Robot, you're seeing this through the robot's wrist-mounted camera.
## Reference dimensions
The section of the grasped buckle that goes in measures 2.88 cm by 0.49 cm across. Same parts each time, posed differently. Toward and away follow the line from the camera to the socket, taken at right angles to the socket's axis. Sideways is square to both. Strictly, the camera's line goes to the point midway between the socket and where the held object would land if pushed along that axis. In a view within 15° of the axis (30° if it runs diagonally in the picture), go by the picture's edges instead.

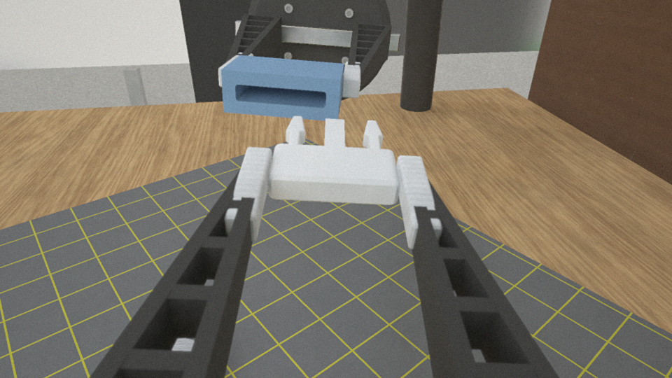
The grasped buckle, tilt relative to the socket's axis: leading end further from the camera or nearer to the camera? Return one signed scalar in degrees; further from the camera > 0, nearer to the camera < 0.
-7
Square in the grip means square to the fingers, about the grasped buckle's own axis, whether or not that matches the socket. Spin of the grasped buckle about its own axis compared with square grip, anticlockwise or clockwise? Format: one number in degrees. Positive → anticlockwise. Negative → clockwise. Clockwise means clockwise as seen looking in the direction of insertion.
0
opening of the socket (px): (280, 96)
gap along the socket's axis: 7.0 mm

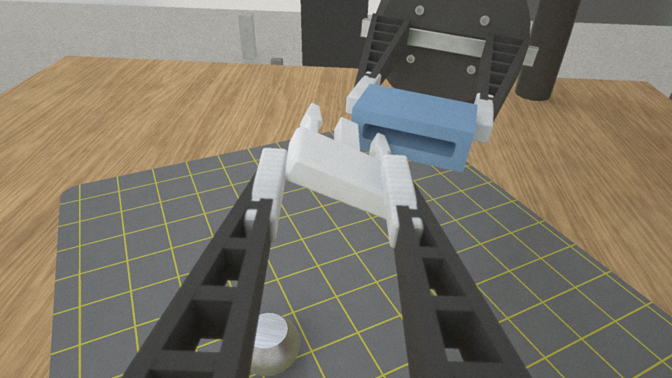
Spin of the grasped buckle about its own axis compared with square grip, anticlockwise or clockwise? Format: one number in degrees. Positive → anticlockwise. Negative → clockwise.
-23
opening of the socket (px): (407, 140)
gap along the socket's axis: 4.1 mm

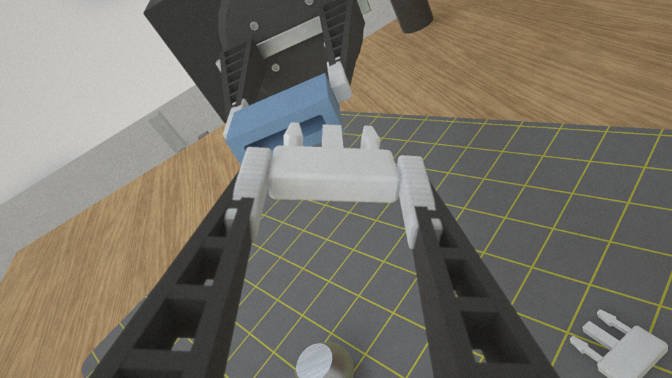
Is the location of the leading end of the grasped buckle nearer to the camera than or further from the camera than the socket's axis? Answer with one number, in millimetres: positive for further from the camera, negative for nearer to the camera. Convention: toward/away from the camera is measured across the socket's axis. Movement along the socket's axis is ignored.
-6.6
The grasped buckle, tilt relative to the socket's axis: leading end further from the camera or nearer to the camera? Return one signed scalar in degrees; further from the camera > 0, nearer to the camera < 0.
3
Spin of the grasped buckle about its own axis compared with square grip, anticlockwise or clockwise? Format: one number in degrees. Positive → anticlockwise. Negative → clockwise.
0
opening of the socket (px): (285, 137)
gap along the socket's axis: 9.1 mm

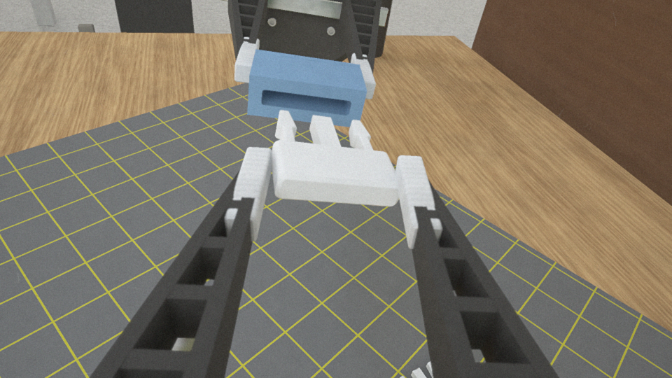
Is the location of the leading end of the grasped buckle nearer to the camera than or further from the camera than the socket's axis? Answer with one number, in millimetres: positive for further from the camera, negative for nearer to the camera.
1.1
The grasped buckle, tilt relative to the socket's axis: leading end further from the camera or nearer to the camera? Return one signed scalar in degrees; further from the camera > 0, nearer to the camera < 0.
-2
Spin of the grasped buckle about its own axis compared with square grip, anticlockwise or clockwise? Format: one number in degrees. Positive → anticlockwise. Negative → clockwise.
-11
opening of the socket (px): (306, 102)
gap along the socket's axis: 11.3 mm

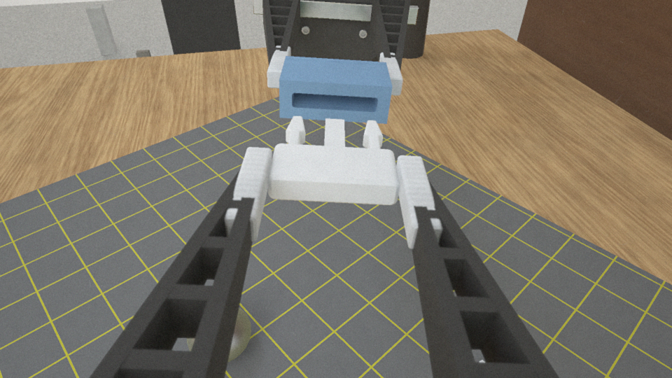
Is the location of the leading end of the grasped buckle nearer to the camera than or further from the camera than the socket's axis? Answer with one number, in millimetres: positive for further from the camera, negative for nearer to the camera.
0.0
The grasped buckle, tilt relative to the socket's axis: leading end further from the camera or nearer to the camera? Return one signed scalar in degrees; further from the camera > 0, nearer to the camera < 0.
0
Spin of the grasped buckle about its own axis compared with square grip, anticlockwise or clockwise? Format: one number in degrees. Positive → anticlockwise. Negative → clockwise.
0
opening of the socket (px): (334, 102)
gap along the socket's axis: 16.3 mm

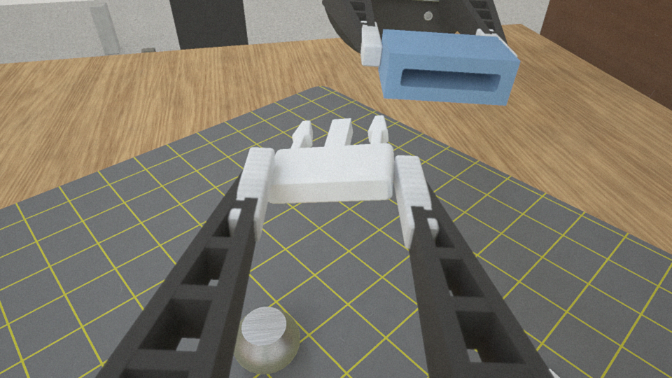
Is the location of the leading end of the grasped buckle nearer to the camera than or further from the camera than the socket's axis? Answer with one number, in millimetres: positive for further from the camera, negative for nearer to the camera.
4.0
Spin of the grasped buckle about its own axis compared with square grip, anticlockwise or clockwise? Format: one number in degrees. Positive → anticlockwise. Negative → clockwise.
12
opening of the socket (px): (450, 80)
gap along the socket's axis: 1.9 mm

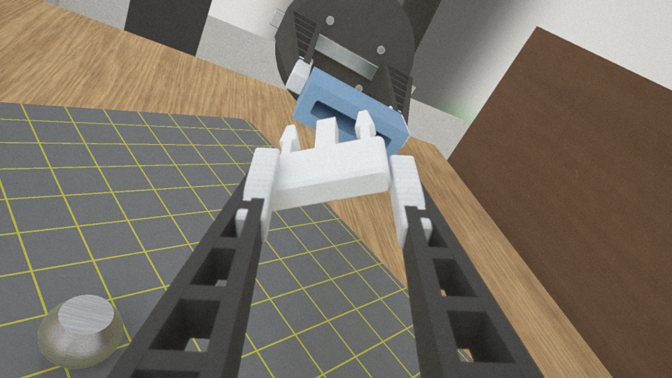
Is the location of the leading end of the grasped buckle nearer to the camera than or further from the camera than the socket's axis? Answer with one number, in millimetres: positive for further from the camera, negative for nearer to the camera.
-4.6
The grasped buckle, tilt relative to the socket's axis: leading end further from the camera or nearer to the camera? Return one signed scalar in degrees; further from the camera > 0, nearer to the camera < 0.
-9
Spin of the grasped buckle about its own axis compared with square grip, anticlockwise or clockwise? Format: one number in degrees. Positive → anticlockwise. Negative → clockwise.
16
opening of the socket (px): (351, 126)
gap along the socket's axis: 10.8 mm

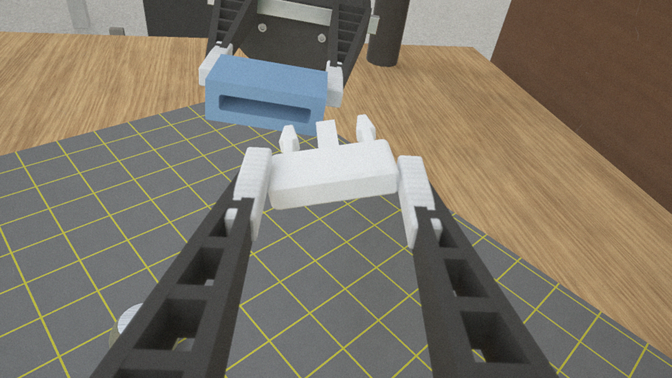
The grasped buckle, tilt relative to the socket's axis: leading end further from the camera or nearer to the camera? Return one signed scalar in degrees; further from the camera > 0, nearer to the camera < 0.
2
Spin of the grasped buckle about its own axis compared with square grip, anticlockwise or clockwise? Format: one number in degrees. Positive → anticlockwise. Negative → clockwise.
10
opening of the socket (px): (265, 109)
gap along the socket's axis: 6.4 mm
